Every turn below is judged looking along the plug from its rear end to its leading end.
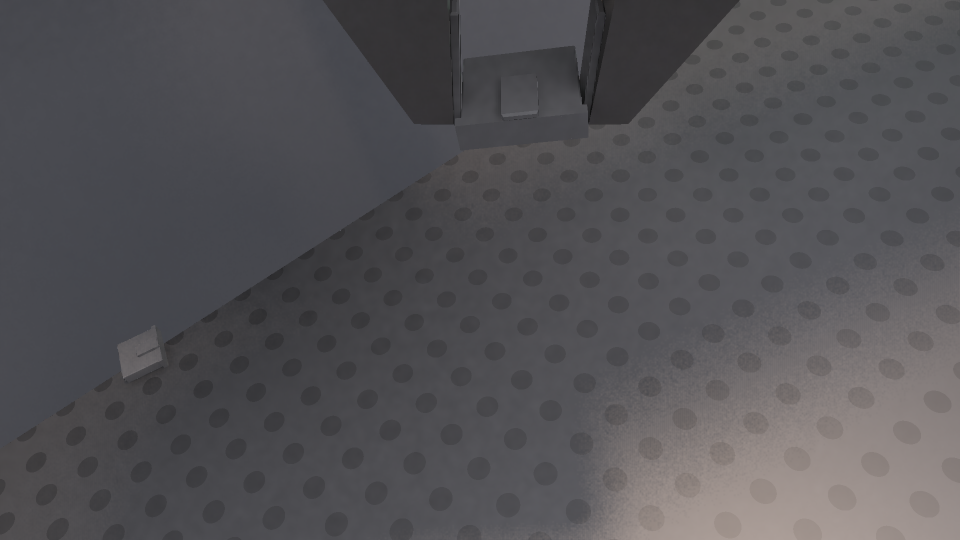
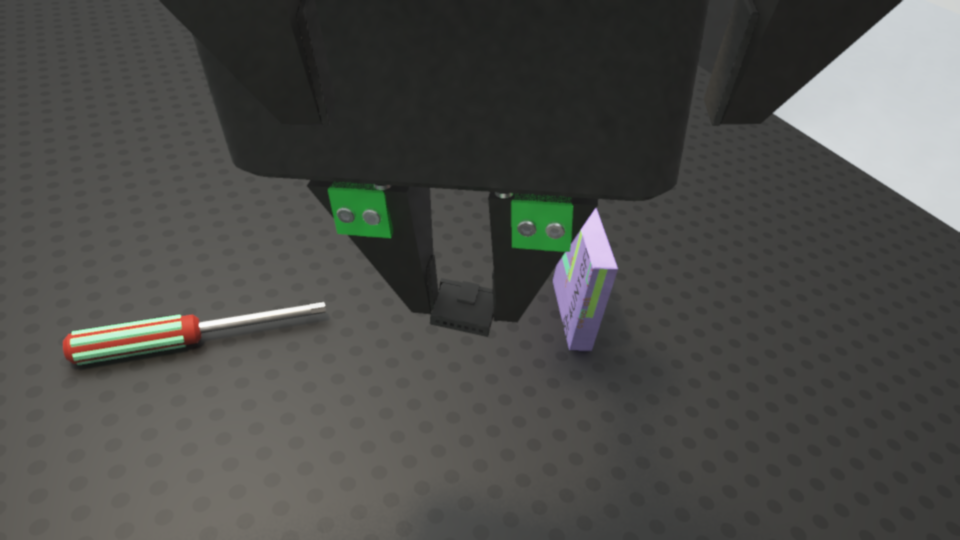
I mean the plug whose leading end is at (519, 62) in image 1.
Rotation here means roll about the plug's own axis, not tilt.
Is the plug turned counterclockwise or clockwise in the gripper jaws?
counterclockwise
